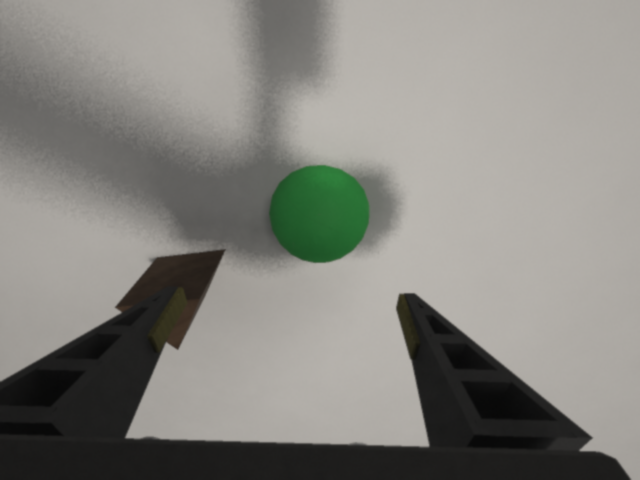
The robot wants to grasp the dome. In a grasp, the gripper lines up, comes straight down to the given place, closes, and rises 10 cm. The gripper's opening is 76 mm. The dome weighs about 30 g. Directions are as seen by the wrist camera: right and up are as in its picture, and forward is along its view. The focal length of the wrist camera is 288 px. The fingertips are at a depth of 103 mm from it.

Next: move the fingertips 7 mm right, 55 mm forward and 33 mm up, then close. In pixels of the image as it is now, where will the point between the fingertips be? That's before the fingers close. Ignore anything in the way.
[314, 217]

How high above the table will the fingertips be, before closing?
9 mm

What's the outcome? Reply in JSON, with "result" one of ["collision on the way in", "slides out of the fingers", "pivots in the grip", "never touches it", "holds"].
{"result": "holds"}
